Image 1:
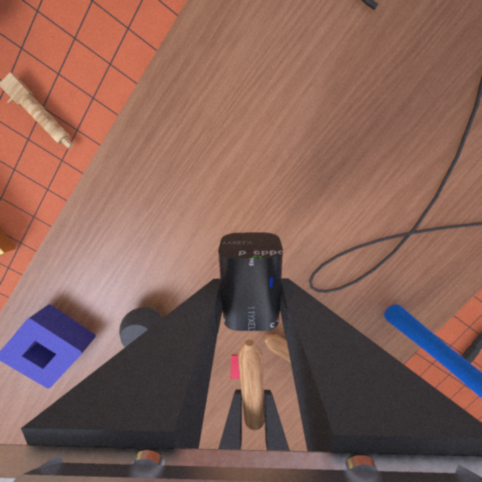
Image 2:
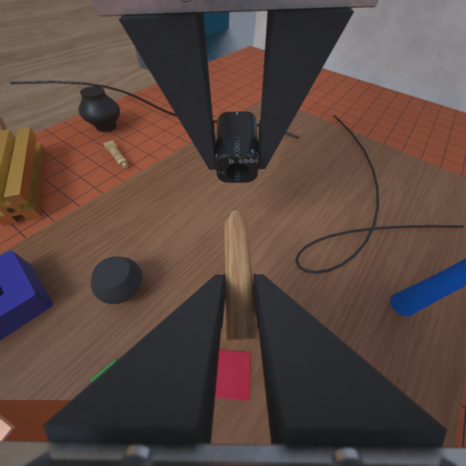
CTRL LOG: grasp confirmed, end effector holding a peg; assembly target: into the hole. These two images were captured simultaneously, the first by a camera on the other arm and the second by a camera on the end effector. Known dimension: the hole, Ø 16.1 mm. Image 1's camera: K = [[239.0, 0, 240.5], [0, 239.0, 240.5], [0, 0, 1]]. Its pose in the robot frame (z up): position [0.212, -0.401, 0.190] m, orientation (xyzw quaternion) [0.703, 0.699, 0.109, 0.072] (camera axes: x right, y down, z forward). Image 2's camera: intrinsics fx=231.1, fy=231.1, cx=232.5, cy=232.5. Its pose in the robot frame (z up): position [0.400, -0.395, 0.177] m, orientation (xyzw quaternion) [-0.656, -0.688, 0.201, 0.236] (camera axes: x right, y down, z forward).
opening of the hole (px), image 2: (237, 172)
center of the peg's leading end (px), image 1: (249, 342)
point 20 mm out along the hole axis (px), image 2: (237, 197)
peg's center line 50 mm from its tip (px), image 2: (239, 294)
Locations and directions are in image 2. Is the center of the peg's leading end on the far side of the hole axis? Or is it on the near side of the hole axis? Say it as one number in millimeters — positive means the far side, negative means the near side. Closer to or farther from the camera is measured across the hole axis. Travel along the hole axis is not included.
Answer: 5.1
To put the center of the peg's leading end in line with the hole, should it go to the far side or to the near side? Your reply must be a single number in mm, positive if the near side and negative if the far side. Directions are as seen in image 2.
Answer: 5.1
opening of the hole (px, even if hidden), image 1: (251, 311)
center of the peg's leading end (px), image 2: (235, 212)
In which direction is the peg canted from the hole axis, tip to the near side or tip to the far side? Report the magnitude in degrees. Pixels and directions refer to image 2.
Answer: far side, 1°
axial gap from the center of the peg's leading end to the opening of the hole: 27.9 mm
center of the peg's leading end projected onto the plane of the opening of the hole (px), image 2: (235, 177)
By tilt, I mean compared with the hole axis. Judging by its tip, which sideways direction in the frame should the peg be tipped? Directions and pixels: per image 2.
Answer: Right
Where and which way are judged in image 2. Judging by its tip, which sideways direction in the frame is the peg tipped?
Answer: Left
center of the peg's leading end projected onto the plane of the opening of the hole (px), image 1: (248, 304)
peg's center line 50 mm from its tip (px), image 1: (253, 398)
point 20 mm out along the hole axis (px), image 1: (252, 339)
